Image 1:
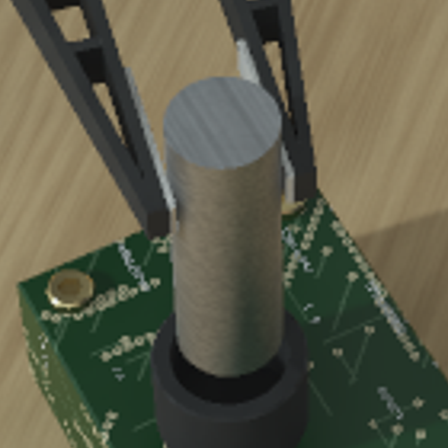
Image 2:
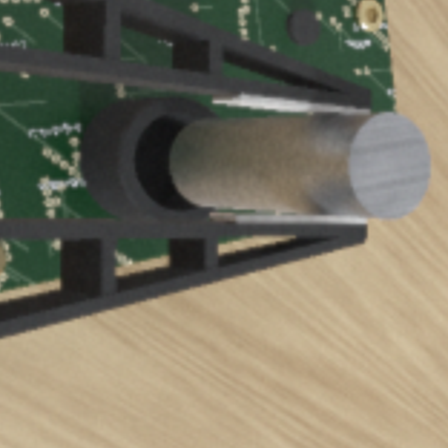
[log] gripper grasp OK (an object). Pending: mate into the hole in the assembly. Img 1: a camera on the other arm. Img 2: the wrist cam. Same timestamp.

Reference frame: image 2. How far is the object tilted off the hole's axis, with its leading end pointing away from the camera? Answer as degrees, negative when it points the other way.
-0.8
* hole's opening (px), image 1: (229, 353)
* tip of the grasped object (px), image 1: (229, 331)
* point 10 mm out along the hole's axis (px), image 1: (226, 306)
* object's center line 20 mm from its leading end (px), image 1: (226, 234)
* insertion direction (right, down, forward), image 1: [-0.01, 0.67, 0.74]
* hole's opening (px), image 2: (181, 161)
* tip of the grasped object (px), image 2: (210, 163)
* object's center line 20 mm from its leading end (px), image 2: (289, 164)
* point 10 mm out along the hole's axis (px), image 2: (216, 163)
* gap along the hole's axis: 0.64 cm
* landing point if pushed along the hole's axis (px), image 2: (188, 162)
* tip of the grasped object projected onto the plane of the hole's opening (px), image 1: (231, 360)
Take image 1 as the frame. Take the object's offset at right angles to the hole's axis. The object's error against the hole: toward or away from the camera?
Toward
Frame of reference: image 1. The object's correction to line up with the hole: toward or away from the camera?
Away
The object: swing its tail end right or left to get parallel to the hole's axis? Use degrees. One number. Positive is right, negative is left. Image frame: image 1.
-0.6
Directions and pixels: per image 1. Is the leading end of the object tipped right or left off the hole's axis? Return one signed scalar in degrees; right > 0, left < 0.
-0.6
